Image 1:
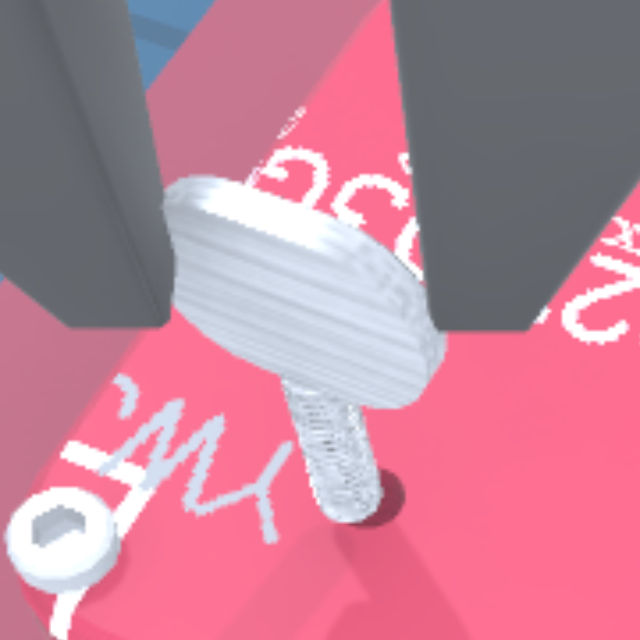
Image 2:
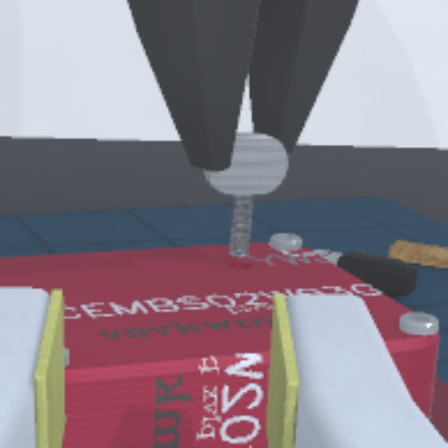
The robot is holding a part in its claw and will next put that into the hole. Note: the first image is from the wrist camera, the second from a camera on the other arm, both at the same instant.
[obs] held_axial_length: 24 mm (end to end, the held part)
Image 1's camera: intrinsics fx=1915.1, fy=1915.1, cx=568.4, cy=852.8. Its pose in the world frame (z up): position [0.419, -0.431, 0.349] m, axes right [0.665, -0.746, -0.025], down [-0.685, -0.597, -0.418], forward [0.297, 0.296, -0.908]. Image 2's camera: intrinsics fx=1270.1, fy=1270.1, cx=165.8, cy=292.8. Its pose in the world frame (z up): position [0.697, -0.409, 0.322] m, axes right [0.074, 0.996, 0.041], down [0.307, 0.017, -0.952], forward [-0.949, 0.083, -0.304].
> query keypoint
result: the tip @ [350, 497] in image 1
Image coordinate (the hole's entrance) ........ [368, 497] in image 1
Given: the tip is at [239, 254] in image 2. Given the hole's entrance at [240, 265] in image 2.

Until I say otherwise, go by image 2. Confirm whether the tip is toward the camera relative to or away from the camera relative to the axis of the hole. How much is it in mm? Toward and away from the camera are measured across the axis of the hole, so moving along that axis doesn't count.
1.4 mm away

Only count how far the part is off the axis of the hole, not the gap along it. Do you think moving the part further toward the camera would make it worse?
No

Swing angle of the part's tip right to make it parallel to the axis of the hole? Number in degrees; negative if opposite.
1.2

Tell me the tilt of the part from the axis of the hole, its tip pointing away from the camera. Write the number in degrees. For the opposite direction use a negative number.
-1.4

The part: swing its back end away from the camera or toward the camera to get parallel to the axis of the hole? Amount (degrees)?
1.4° toward

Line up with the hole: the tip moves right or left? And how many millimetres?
0.4 mm right
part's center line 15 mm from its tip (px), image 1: [304, 331]
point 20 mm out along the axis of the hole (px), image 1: [321, 269]
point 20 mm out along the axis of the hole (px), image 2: [246, 164]
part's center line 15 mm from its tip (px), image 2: [245, 179]
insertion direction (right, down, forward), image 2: [-0.04, 0.95, 0.30]
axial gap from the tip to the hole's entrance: 1.8 mm
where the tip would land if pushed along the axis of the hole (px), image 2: [238, 263]
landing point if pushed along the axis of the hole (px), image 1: [353, 514]
